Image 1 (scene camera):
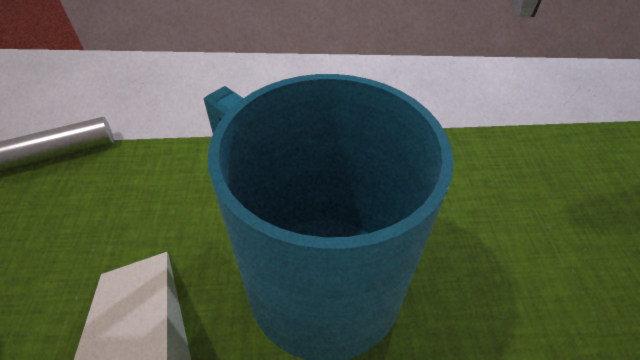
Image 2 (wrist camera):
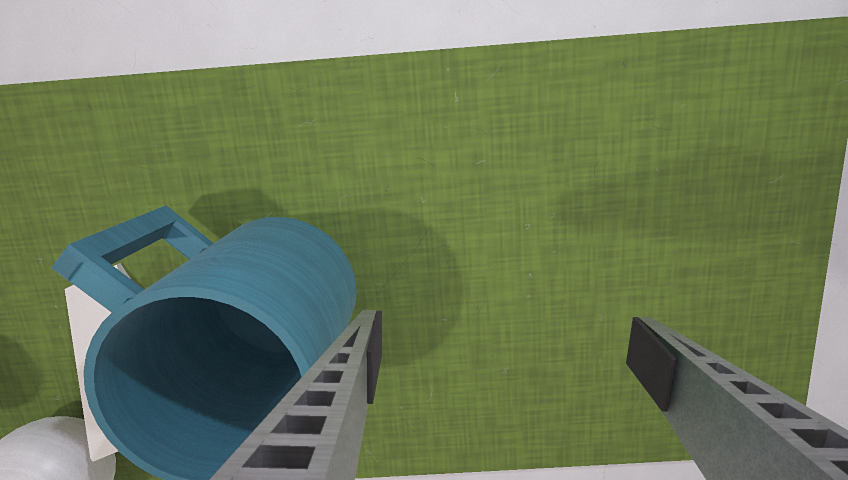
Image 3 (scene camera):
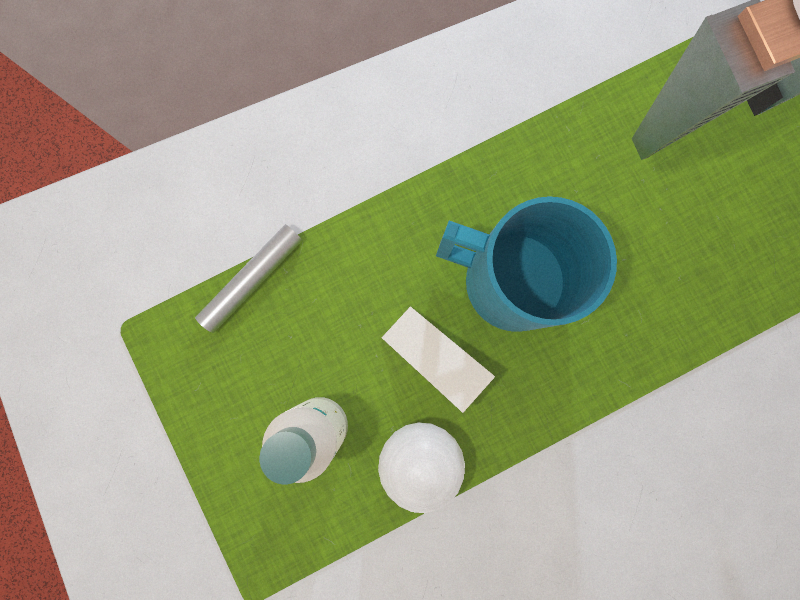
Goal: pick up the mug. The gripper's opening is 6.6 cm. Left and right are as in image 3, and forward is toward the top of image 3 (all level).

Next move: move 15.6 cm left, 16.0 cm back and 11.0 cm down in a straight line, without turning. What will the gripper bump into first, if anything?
The mug
